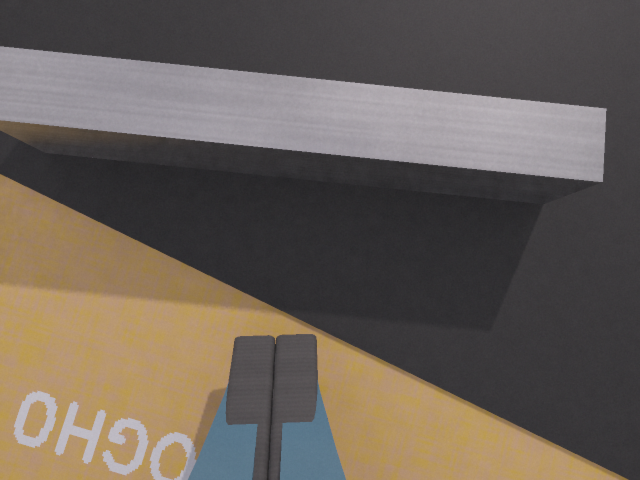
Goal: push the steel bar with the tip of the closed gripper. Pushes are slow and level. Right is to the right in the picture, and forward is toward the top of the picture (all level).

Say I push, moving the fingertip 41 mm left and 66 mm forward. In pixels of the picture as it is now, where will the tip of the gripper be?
[118, 86]

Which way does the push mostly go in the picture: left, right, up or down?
up

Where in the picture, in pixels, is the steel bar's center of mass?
[295, 133]

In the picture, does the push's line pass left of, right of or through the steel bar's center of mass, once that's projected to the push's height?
Left of it

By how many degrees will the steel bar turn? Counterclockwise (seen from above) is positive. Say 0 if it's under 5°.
-16
